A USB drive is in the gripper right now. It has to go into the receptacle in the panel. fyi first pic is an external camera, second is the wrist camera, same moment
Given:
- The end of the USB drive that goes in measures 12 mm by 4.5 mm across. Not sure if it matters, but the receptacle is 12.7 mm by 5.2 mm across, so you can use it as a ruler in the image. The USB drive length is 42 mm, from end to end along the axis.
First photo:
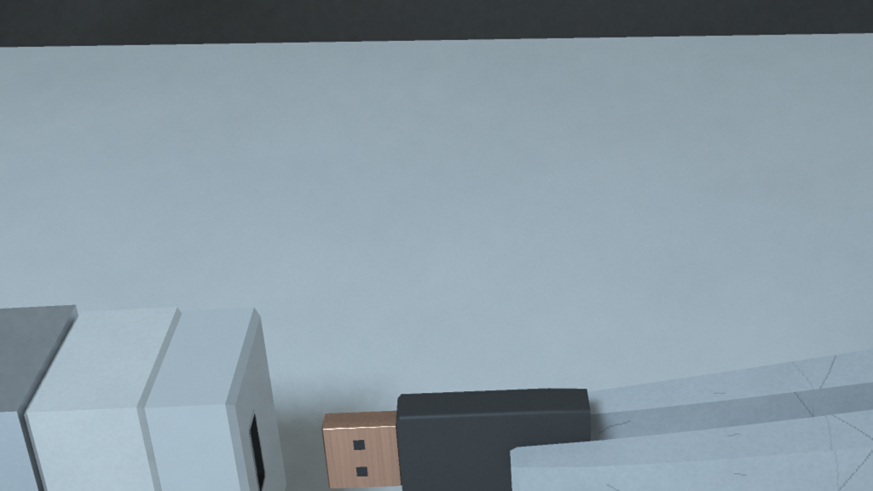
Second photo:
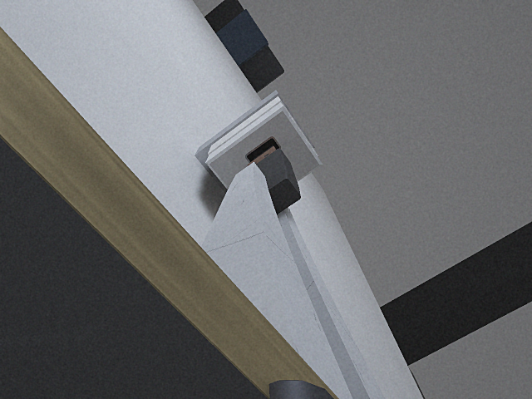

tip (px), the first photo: x=326, y=451

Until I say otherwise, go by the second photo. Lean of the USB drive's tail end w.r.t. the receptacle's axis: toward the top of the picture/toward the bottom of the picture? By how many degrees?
0°
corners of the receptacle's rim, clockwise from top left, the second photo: x=246, y=156, x=272, y=137, x=280, y=148, x=253, y=166
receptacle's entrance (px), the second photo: x=263, y=152
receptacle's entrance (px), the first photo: x=257, y=453
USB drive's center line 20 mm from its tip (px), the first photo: x=450, y=446

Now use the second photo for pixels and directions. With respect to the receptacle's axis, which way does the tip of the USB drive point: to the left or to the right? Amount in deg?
0°
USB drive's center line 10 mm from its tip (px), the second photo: x=264, y=168
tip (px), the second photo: x=263, y=160

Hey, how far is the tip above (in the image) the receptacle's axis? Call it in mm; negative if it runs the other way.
-0.2
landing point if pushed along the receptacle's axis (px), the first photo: x=257, y=454
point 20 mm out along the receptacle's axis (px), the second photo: x=264, y=166
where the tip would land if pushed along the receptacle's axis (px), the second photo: x=262, y=152
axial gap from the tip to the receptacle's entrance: 11.2 mm
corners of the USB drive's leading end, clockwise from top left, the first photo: x=324, y=412, x=331, y=472, x=328, y=489, x=321, y=429
